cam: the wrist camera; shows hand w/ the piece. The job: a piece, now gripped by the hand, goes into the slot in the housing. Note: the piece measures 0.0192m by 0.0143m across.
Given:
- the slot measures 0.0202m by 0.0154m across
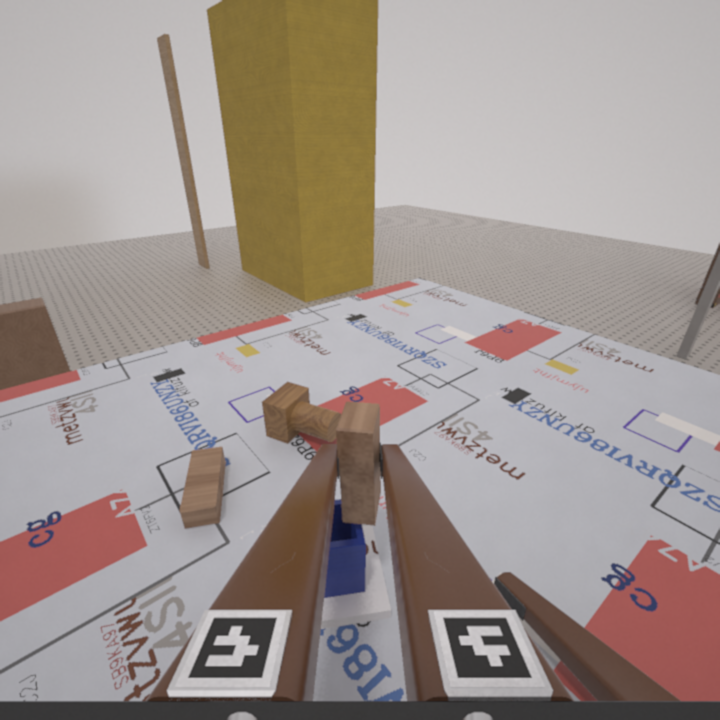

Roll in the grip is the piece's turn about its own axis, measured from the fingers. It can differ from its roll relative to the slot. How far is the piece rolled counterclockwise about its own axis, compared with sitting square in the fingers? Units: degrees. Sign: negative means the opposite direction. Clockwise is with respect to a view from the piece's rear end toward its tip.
-10

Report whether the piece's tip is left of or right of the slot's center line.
Right

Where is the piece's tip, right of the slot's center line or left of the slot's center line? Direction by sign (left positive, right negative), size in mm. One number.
-11.7

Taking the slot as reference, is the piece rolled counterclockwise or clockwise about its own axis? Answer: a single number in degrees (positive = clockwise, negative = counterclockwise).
19

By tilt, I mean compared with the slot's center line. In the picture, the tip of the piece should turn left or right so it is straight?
left

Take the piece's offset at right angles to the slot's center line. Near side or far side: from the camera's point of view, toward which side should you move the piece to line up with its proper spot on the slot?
Near side
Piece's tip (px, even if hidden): [362, 507]
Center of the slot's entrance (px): [337, 521]
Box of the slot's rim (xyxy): [318, 502, 357, 543]
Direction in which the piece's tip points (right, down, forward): [0.03, 0.88, 0.48]
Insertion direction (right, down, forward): [0.00, 0.88, 0.48]

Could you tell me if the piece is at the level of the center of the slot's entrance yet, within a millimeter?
No
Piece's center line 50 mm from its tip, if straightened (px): [363, 419]
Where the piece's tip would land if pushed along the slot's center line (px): [362, 515]
